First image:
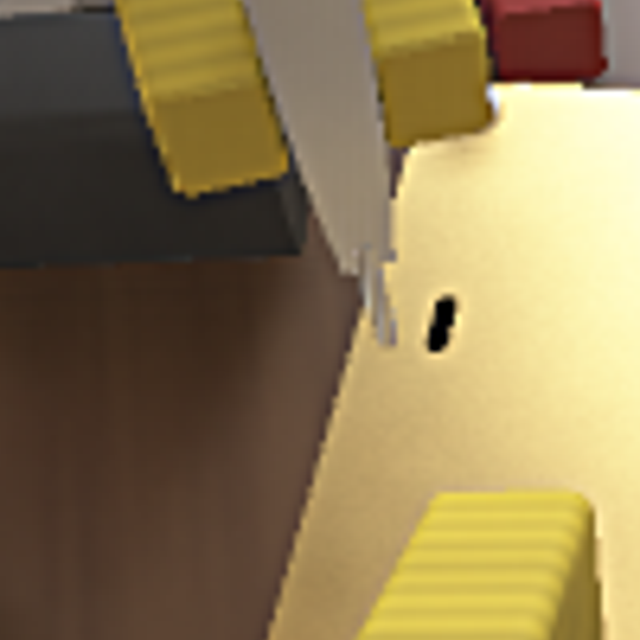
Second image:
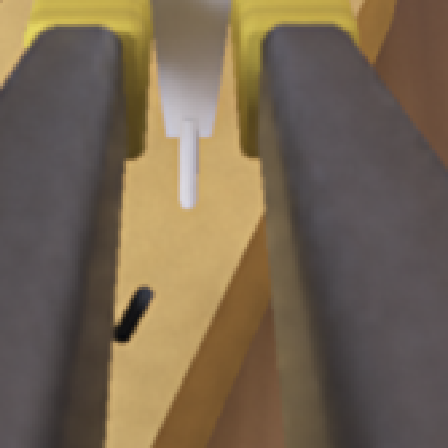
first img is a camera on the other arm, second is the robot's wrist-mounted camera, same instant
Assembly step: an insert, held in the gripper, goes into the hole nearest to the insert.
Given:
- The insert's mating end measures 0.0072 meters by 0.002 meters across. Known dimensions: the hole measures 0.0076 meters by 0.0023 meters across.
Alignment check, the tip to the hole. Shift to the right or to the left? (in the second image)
Left

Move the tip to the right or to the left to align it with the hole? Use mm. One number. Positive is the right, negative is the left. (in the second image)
-6

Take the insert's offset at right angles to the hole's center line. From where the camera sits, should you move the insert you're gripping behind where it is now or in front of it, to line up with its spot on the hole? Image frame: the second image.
In front

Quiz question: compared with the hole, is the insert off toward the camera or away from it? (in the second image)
Away from it

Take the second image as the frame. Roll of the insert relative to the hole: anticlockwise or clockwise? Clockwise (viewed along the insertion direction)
Anticlockwise

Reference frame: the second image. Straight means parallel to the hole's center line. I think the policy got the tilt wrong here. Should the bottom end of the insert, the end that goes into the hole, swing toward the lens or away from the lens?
away

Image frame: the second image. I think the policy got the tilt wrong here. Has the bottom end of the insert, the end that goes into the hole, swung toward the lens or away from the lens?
toward

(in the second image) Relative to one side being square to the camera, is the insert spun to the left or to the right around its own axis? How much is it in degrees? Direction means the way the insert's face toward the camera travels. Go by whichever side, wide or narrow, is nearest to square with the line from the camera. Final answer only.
Right, 1°
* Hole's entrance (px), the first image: [441, 323]
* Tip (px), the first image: [383, 325]
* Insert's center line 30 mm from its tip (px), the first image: [318, 75]
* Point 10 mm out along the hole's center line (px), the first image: [426, 250]
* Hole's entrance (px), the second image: [133, 314]
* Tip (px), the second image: [188, 188]
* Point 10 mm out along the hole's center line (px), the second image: [129, 261]
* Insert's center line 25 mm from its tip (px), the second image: [190, 11]
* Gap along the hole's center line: 11 mm
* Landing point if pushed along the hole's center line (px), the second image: [188, 245]
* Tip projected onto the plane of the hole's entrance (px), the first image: [402, 403]

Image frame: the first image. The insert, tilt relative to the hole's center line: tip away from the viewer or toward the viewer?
Away

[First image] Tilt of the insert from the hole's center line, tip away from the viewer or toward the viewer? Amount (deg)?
Away, 4°

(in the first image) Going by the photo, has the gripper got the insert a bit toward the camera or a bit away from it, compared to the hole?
A bit toward the camera, 9 mm.

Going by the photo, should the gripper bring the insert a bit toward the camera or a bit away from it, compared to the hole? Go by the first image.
A bit away from the camera, 9 mm.
